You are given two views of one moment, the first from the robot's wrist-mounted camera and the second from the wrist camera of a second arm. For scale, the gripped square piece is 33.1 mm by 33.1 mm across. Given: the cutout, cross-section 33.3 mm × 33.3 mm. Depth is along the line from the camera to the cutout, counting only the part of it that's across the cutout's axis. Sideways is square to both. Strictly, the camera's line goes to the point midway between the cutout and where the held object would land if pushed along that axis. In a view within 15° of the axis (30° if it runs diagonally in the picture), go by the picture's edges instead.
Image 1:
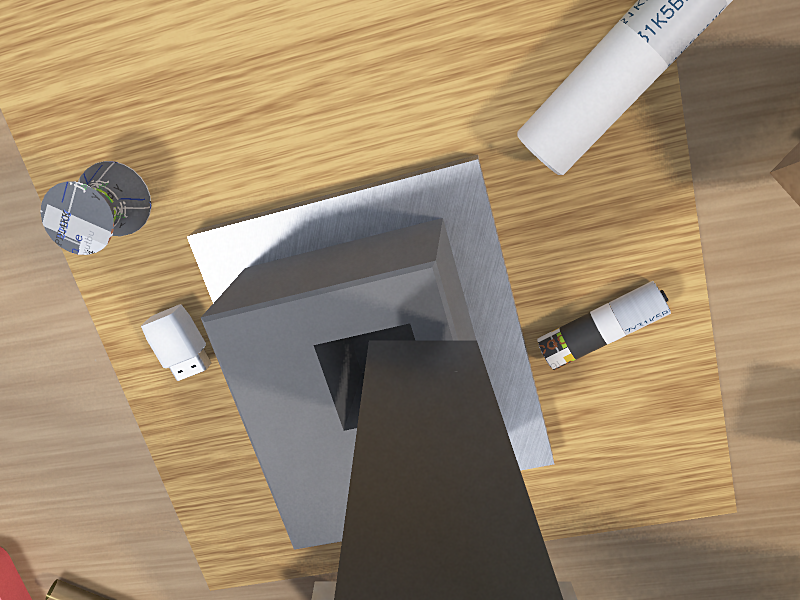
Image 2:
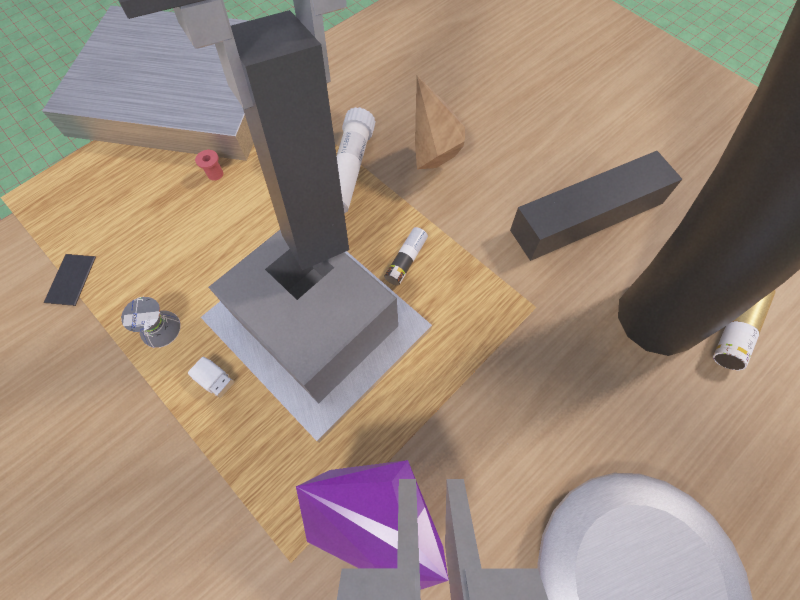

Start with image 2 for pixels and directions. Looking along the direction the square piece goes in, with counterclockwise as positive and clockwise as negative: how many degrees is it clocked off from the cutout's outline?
-16°
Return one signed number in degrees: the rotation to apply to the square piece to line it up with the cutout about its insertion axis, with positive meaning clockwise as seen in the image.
-16
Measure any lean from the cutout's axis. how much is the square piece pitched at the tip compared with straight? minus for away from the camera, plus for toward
+8°
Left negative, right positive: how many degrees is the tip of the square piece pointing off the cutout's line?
-5°
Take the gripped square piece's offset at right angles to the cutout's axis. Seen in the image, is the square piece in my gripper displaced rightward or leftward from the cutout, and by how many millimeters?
Rightward, 15.9 mm
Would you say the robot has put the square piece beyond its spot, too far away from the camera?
Yes
